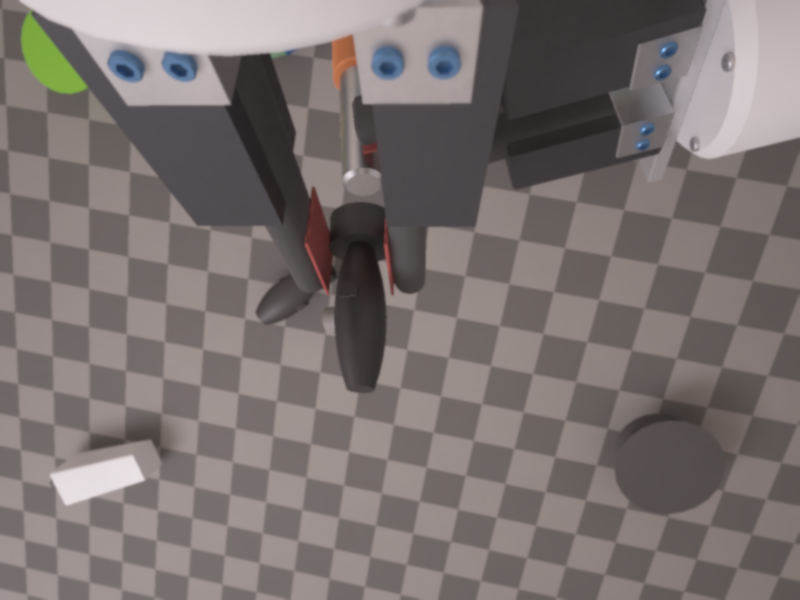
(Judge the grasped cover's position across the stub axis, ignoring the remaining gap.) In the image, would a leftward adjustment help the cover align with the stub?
No

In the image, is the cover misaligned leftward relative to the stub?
Yes

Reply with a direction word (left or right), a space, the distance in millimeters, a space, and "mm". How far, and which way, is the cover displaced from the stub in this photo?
left 1.2 mm

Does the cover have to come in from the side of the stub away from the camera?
No

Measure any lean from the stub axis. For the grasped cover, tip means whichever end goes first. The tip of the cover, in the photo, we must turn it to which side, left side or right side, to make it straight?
left

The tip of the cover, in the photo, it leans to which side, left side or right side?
right

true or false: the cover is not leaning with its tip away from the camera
true

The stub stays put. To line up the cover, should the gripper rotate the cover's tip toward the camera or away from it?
Rotate the tip 3.0° away from the camera.
